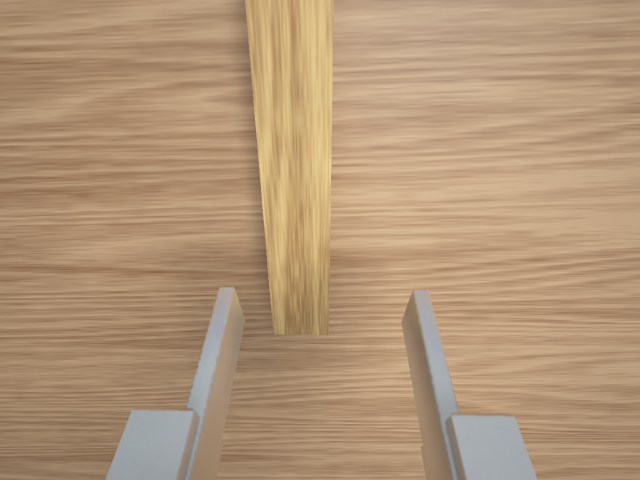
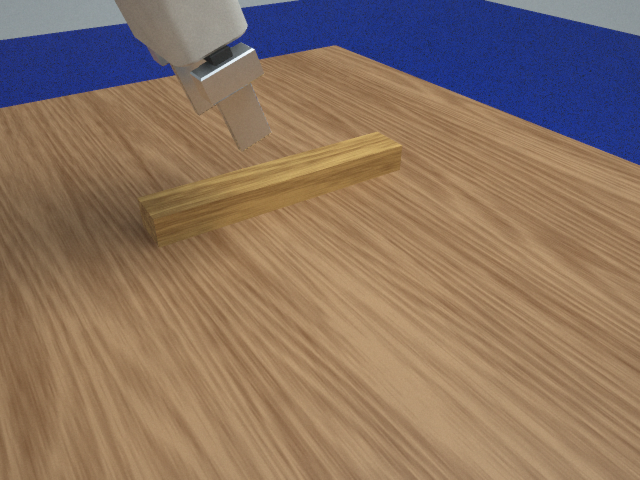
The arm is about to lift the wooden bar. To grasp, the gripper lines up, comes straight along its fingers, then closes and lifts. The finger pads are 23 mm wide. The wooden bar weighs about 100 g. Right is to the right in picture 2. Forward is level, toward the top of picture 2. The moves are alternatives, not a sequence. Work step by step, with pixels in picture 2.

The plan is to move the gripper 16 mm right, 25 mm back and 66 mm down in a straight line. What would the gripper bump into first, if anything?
Path of the gripper's tip: (231, 123) to (257, 226)
Height above the table: 76 mm to 10 mm
After 55 mm, a finger hits the wooden bar at (219, 190).
Answer: The wooden bar

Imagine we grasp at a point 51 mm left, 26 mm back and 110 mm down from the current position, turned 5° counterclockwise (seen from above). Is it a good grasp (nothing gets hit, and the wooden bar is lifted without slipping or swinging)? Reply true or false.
Open fingertips: (154, 255) and (191, 297)
Their height above the table: -34 mm
Way in: a finger hits the table at (115, 228).
Answer: false

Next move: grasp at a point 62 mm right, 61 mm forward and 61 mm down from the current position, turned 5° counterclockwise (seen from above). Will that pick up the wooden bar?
Open fingertips: (300, 150) and (346, 178)
Their height above the table: 16 mm
Way in: clear.
The fingers overlap it by 12 mm from their tips.
Width at the pads: 35 mm
Once gripped, the pads press on it head-on.
Weight: about 100 g
Center of mass: (282, 182)
The pads can hold that.
Answer: Yes.
